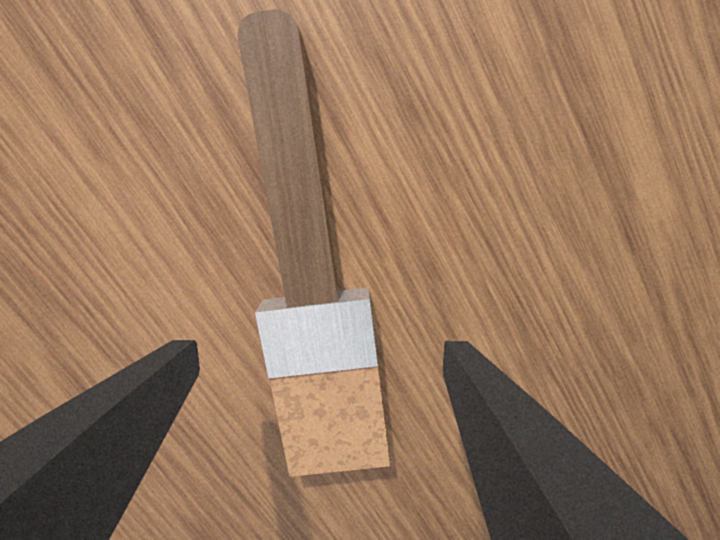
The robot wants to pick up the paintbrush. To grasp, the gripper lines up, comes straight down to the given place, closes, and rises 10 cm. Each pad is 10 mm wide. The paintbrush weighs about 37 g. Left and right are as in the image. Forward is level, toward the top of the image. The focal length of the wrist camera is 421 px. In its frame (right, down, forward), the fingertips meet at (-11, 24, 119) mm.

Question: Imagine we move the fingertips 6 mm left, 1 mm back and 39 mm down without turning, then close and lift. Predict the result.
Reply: It's held firmly, and lifts cleanly.
